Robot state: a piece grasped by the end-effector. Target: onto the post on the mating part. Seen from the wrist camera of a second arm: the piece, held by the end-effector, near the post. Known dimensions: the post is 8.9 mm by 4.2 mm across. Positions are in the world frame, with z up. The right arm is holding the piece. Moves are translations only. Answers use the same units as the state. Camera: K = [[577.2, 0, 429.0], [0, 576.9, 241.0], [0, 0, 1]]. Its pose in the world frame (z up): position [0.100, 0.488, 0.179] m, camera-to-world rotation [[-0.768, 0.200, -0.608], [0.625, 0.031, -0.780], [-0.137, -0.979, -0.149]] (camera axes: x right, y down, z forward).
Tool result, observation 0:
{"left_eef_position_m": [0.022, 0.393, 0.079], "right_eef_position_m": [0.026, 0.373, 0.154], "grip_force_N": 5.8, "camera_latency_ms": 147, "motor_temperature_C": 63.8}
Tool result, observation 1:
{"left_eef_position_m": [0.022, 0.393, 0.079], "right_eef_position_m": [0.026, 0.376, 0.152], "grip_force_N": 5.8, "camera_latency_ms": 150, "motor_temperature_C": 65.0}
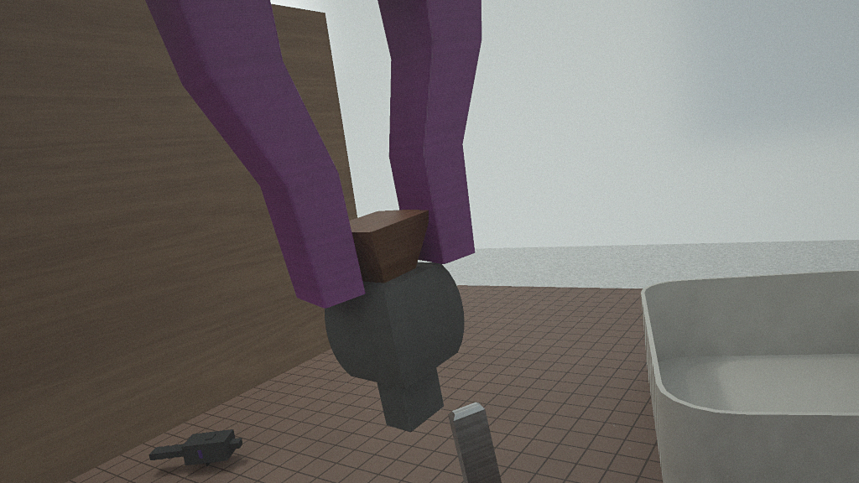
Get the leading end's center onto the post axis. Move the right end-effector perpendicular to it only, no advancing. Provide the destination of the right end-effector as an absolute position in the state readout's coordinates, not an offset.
[0.014, 0.381, 0.153]
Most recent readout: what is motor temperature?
65.0 C
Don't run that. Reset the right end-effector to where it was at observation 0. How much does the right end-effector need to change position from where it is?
[0.000, -0.003, 0.002]
